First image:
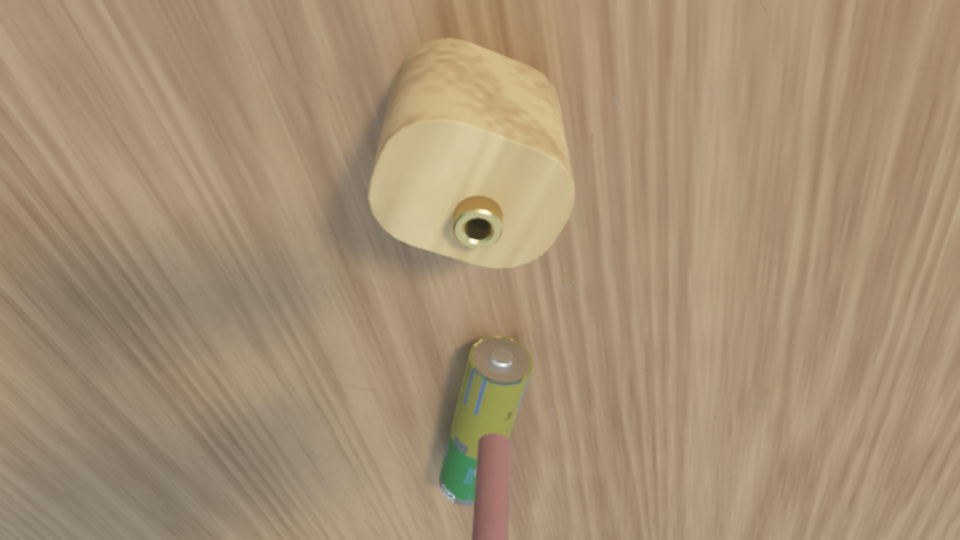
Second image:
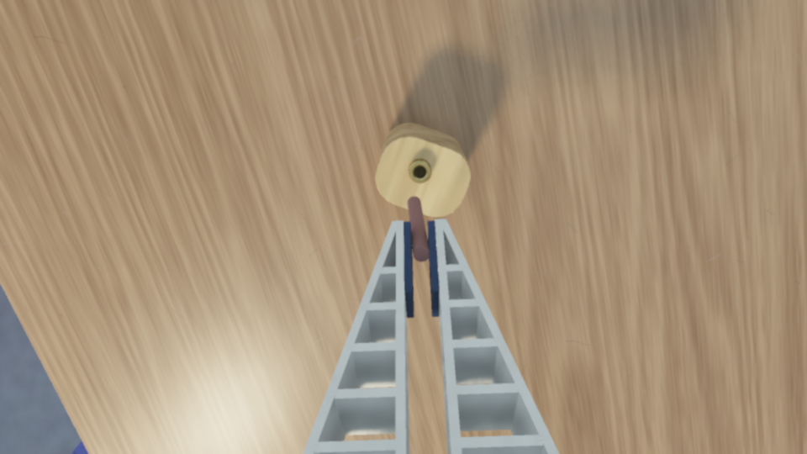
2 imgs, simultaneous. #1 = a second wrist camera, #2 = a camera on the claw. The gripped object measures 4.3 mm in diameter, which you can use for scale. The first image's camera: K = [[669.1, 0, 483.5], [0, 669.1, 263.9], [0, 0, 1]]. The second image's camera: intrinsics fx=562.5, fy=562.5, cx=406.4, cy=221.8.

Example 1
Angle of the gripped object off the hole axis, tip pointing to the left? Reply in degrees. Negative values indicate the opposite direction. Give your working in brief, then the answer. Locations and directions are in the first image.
Tip at [494, 443]
10 mm back along its center line: [491, 510]
If it were straight, that would be at [494, 514]
The difference has a component of 3.7 px to the left
At about 8.25 px/mm, that's 3.7 / 8.25 = 0.4 mm
Its tail end leans asin(0.4 / 10) = 2° that way, so its tip points to the right
Answer: -2

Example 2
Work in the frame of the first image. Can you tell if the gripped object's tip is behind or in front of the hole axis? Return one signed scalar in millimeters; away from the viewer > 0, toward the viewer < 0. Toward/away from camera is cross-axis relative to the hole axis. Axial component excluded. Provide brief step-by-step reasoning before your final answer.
The first image: tip at [494, 443], hole at [477, 230]
The second image: tip at [414, 202], hole at [420, 172]
Let g be the gap along the axis, d the offset away from the first image's camera, and s the offset to the right in the first image
s ≈ 2.4 mm
In the first image it looks 28.2 mm out along the axis: 0.62 g + 0.79 d - 0.01 s = 28.2
In the second image it looks 9.2 mm out along the axis: 0.24 g - 0.97 d - 0.02 s = 9.2
Solving: g = 43.8 mm, d = 1.3 mm
Answer: 1.3

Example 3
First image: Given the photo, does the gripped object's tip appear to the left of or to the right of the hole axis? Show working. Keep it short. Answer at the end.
Tip at [494, 443], hole at [477, 230]
Gap along the axis ≈ 44.0 mm
Pushed straight in, it lands at [491, 236]
Its miss has a component of 13.4 px to the right
Scale that way ≈ 5.5 px/mm
Offset = 13.4 / 5.5 = 2.4 mm
Answer: right

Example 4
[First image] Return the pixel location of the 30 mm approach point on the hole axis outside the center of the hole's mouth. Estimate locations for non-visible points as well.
[476, 356]

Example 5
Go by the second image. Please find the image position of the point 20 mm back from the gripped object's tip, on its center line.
[417, 228]

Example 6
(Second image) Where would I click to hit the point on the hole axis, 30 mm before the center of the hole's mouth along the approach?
[421, 193]

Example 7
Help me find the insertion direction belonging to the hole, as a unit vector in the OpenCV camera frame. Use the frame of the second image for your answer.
[0.01, -0.32, 0.95]

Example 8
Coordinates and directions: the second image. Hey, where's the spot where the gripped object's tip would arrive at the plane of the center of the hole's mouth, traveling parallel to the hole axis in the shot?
[413, 169]
